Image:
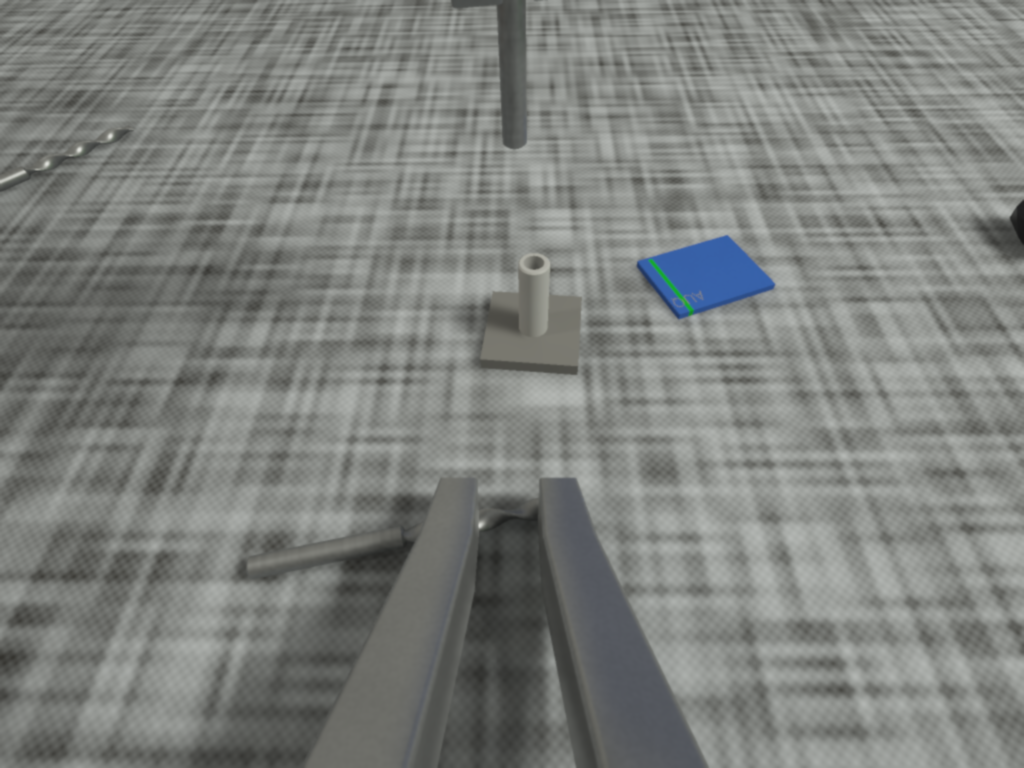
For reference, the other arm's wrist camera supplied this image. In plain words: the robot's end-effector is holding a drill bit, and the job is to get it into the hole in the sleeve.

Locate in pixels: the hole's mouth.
(534, 262)
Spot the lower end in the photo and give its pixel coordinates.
(514, 144)
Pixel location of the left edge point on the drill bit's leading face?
(505, 144)
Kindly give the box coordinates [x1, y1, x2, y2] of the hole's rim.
[523, 255, 544, 269]
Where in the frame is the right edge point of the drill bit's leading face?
(524, 143)
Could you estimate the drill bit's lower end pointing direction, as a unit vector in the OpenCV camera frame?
[0.03, 0.63, 0.78]
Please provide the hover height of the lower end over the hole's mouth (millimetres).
32.8
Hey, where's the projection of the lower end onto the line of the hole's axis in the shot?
(535, 133)
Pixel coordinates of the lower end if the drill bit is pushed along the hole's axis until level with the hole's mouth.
(517, 273)
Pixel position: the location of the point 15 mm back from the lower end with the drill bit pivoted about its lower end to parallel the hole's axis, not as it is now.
(513, 62)
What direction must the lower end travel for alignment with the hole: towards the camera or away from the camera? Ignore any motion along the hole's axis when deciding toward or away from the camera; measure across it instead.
away
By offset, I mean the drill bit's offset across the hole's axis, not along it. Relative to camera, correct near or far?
Far
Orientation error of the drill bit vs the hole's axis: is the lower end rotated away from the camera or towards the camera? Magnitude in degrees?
1° towards
